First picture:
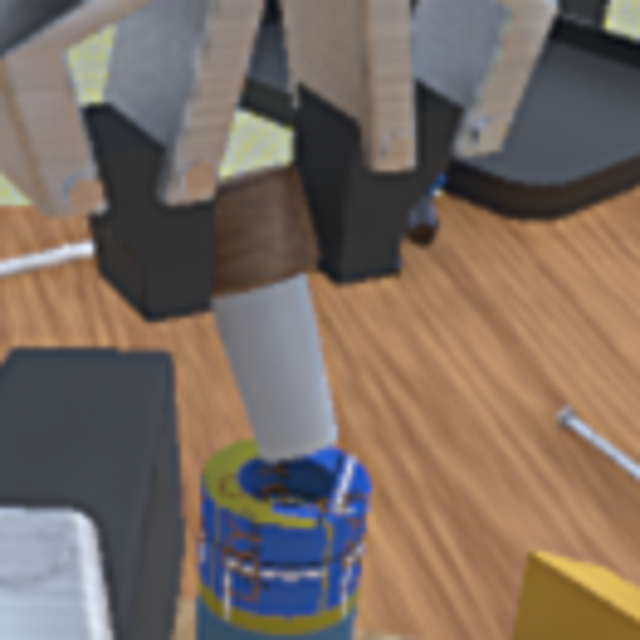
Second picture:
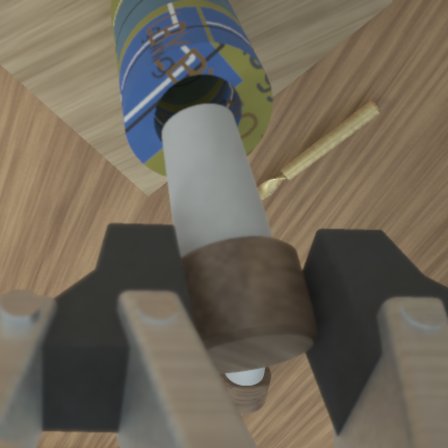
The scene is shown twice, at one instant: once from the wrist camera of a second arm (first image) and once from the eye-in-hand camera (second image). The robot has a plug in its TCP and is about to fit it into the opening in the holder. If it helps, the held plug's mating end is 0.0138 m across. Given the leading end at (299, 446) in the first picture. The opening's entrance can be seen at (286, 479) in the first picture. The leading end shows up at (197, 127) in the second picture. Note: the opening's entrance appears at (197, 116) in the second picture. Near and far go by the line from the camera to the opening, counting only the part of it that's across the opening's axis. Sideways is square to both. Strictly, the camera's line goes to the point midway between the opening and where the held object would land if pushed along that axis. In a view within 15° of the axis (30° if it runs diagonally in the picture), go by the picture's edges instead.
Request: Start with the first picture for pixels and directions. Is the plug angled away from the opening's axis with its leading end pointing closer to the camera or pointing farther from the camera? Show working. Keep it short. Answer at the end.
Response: If it were straight, the plug would be seen about 59° from end-on
It's seen about 76° from end-on
Its rear end leans 76 - 59 = 17° farther from the camera, so its leading end points closer to the camera
=> closer
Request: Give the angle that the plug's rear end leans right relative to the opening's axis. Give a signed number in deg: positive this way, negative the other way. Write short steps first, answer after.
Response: Leading end at (299, 446)
30 mm back along its center line: (244, 241)
If it were straight, that would be at (315, 253)
The difference has a component of 73.5 px left
At about 7.41 px/mm, that's 73.5 / 7.41 = 9.9 mm
Its rear end leans asin(9.9 / 30) = 19° that way, so its leading end points right
=> -19
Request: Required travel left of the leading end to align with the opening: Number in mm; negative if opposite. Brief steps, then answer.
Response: Leading end at (299, 446), opening at (286, 479)
Gap along the axis ≈ 6.0 mm
Pushed straight in, it lands at (296, 481)
Its miss has a component of 10.2 px right
Scale that way ≈ 6.84 px/mm
Offset = 10.2 / 6.84 = 1.5 mm
=> +1.5
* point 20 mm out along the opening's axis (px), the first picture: (296, 358)
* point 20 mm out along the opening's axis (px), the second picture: (217, 182)
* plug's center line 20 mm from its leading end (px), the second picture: (222, 237)
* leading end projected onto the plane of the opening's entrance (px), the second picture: (192, 110)
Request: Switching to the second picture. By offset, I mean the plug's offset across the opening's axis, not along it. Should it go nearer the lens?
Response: No
